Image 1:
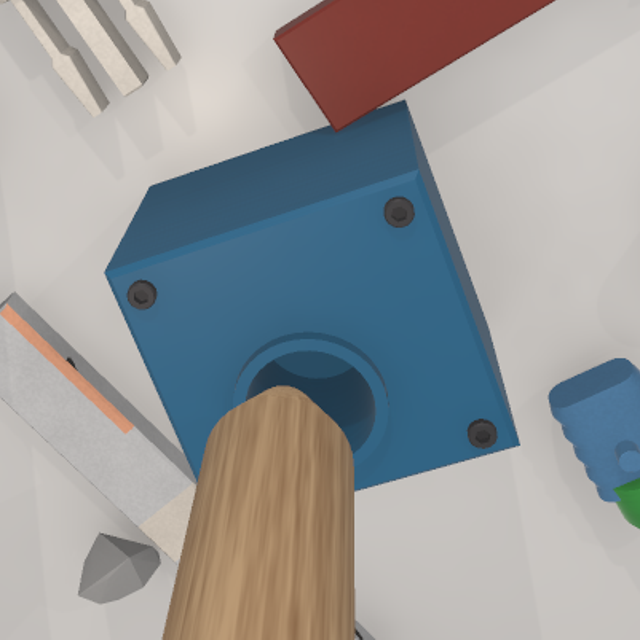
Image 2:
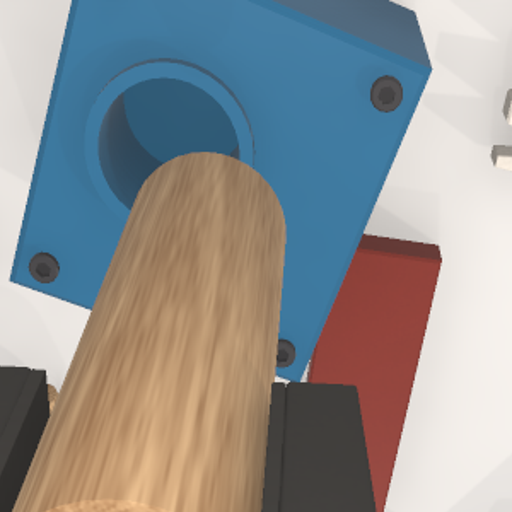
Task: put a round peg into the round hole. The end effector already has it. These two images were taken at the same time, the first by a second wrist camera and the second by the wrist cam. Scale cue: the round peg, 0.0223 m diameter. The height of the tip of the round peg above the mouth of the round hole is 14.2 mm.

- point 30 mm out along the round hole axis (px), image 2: [145, 220]
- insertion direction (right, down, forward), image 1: [0.08, -0.24, 0.97]
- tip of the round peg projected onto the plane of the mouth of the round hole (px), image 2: [222, 171]
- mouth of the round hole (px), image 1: [310, 409]
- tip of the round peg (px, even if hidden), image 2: [215, 201]
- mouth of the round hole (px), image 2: [169, 154]
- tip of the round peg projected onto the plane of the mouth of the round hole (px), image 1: [289, 367]
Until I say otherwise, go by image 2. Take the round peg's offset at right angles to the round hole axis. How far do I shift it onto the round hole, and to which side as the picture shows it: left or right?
8.9 mm to the left
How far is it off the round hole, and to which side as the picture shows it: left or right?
8.9 mm to the right
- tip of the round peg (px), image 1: [284, 413]
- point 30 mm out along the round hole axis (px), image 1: [302, 523]
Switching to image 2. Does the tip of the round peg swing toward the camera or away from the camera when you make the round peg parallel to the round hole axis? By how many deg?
0°
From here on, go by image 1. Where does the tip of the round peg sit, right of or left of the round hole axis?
left
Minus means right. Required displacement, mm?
-4.3 mm
